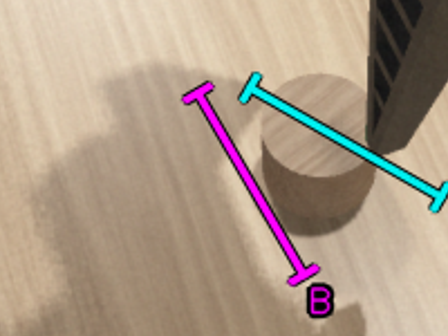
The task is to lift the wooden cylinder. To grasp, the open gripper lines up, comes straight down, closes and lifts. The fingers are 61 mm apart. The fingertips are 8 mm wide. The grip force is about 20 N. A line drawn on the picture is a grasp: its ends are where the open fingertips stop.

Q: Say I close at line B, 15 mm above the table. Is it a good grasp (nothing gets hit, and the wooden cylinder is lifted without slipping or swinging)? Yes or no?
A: No
